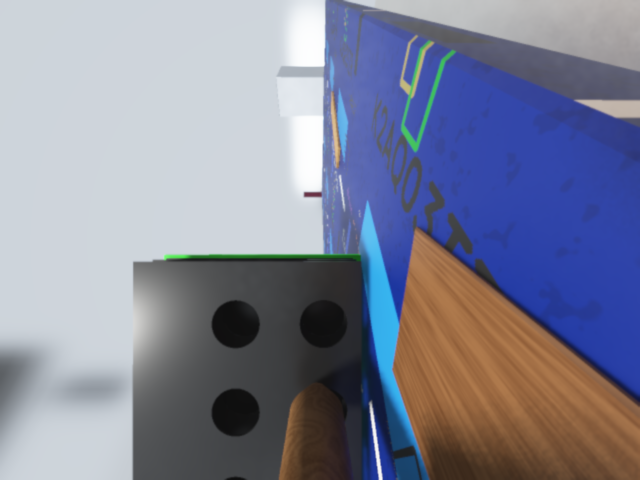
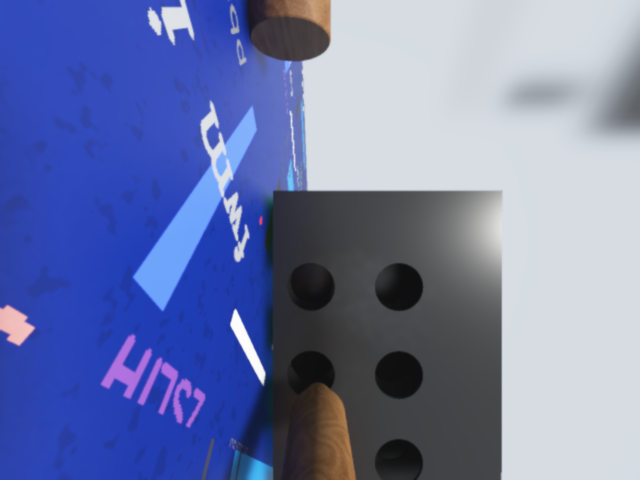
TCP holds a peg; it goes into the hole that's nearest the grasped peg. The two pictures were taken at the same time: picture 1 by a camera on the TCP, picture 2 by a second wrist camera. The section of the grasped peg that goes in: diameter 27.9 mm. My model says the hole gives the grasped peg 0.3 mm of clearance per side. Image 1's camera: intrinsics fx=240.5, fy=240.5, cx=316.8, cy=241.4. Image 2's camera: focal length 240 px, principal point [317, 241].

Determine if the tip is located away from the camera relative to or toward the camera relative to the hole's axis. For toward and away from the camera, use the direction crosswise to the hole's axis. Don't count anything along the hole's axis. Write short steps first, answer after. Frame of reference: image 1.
Image 1: tip at [316, 393], hole at [323, 411]
Image 2: tip at [317, 393], hole at [310, 374]
Let g be the gap along the axis, d the offset away from image 1's camera, and s the offset to the right in image 1
s ≈ -3.8 mm
In image 1 it looks -9.0 mm out along the axis: 0.58 g + 0.82 d + 0.02 s = -9.0
In image 2 it looks 9.5 mm out along the axis: 0.49 g - 0.87 d + 0.08 s = 9.5
Solving: g = 0.3 mm, d = -11.1 mm
Answer: Toward
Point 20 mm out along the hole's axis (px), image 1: [325, 439]
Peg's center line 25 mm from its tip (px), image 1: [316, 426]
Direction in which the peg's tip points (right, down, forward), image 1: [0.00, 0.00, 1.00]
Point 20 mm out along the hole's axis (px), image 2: [309, 396]
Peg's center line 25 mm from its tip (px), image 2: [318, 426]
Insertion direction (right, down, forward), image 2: [0.01, 0.00, 1.00]
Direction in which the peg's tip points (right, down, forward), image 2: [0.00, 0.00, 1.00]
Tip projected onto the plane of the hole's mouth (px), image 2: [317, 393]
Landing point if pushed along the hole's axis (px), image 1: [316, 393]
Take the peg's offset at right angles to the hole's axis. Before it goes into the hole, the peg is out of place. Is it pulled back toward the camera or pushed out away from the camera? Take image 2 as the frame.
Pushed out
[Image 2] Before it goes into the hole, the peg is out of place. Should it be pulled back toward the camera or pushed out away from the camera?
Pulled back
